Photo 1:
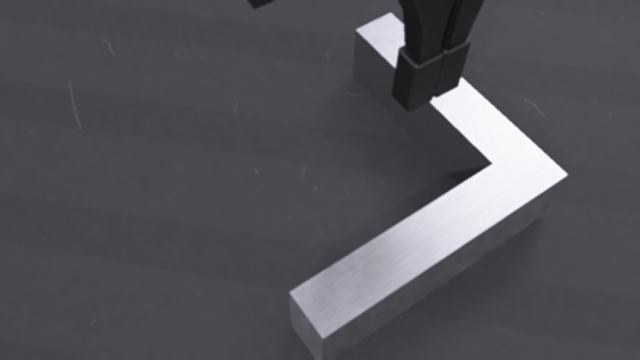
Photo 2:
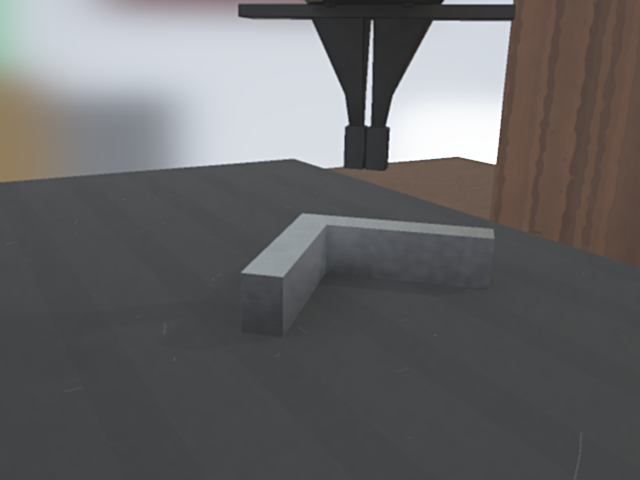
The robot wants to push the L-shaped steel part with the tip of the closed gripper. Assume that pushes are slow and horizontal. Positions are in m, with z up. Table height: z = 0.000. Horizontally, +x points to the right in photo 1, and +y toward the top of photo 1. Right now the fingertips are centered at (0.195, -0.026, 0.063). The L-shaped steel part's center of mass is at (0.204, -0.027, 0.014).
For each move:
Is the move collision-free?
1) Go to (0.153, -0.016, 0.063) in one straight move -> Yes
